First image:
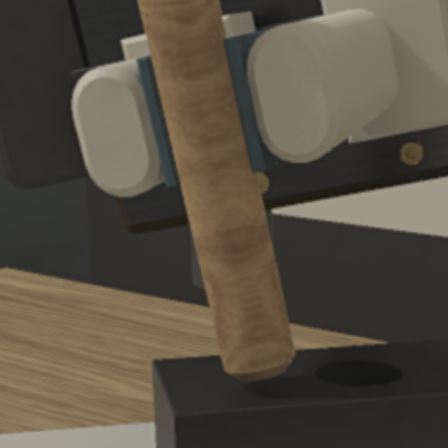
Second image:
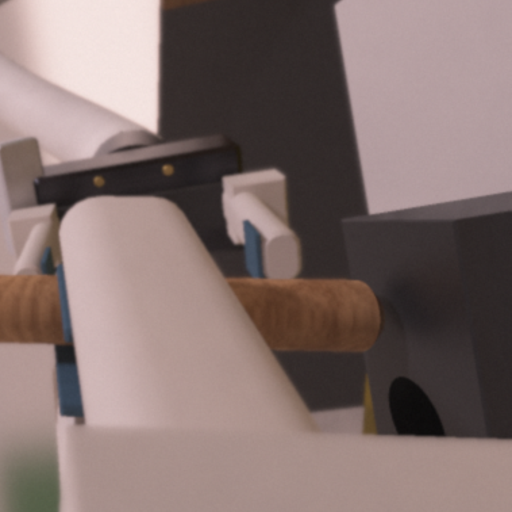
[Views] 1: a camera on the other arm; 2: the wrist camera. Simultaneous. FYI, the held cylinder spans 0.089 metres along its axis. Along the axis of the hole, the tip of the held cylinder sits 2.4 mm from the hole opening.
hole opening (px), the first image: (358, 373)
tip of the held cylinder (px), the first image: (262, 373)
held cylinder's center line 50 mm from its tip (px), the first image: (191, 57)
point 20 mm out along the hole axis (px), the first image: (360, 254)
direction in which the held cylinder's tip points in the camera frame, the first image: [0.21, 0.93, 0.29]
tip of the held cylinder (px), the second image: (369, 315)
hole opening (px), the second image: (415, 423)
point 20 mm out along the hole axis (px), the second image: (282, 437)
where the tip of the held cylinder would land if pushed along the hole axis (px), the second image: (385, 313)
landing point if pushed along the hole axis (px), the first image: (262, 387)

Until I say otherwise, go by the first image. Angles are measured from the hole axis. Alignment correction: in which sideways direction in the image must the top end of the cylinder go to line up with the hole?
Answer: Right

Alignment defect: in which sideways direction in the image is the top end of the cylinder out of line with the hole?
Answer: Left

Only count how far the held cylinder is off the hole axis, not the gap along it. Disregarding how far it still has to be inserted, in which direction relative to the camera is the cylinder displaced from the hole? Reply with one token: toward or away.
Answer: toward

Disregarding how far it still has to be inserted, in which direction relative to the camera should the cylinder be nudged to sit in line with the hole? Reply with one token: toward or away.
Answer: away

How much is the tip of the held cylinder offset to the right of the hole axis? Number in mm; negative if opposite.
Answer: -16

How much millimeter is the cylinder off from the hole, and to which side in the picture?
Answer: 16 mm to the left

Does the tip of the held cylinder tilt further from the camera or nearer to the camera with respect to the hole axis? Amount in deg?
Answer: nearer, 3°

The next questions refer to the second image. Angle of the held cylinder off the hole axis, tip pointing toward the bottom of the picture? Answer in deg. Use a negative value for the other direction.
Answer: 9

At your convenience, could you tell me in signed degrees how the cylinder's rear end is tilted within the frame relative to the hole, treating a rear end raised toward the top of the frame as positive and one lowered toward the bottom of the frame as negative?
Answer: +9°
